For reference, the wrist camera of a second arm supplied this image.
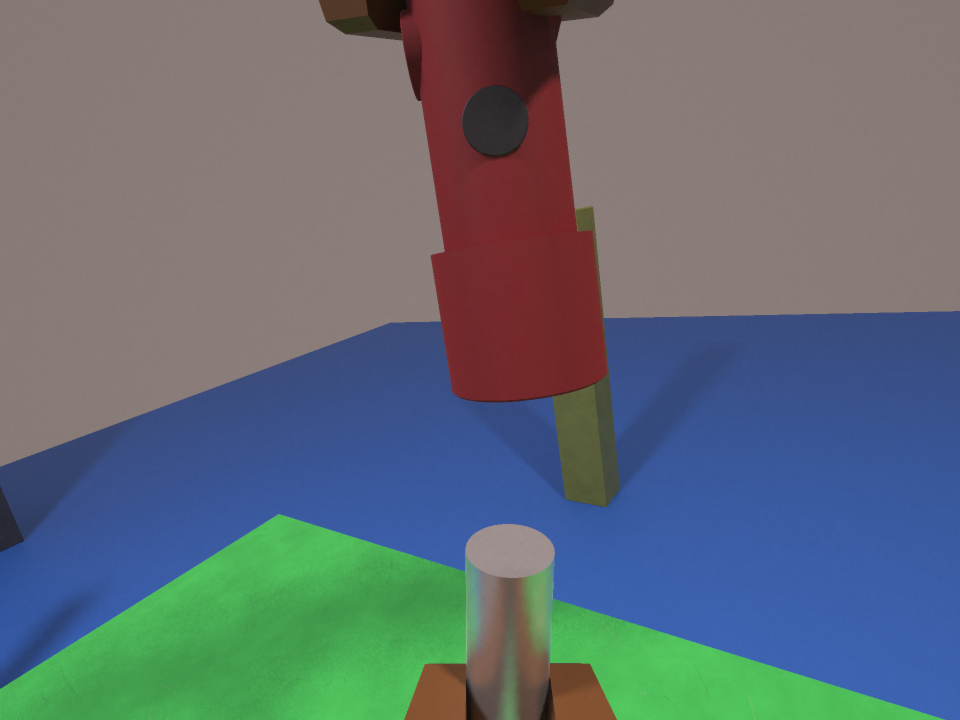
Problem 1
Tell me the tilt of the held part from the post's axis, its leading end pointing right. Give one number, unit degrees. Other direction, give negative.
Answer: 9
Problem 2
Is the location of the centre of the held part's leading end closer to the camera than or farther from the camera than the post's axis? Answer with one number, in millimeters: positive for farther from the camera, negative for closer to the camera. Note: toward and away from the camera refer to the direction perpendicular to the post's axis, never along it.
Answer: 6.5
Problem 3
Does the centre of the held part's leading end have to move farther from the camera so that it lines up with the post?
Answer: no
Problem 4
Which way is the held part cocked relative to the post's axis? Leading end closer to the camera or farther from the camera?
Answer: closer
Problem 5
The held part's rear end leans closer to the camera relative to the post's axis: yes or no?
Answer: no
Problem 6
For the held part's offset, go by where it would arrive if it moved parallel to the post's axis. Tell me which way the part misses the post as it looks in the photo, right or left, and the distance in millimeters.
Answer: Right, 2.0 millimeters
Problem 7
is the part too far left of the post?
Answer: no
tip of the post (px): (509, 548)
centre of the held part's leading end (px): (528, 380)
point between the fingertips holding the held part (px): (471, 25)
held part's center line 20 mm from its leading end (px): (508, 225)
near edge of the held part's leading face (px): (528, 400)
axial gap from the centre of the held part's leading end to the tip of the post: 20.9 mm
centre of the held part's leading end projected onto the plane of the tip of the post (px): (525, 521)
